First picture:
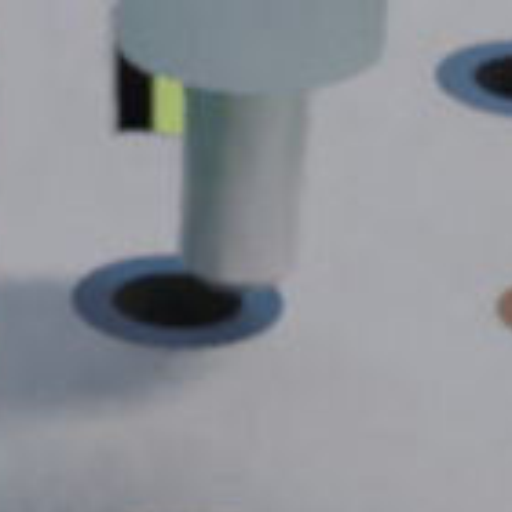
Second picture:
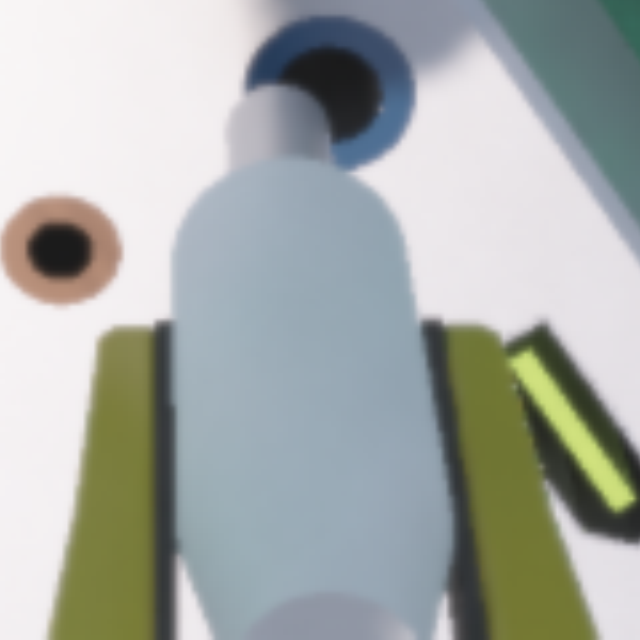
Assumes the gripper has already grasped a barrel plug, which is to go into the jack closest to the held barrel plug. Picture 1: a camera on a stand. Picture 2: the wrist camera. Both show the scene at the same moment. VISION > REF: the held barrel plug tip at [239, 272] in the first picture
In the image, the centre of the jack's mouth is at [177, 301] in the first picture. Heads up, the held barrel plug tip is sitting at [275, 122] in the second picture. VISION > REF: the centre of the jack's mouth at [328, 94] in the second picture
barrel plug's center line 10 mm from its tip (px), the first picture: [249, 60]
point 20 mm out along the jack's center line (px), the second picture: [361, 364]
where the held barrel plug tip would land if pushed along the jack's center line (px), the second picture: [273, 97]
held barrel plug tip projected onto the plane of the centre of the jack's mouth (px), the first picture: [236, 317]

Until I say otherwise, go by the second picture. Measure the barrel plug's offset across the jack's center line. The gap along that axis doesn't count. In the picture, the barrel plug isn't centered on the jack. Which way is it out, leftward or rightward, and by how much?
Leftward, 3.0 mm

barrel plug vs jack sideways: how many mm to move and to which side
3.0 mm, right

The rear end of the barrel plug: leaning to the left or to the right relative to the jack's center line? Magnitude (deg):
0°

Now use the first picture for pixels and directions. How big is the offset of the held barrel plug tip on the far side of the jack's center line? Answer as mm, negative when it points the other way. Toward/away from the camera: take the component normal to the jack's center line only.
-1.4

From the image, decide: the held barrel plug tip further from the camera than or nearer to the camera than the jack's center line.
nearer
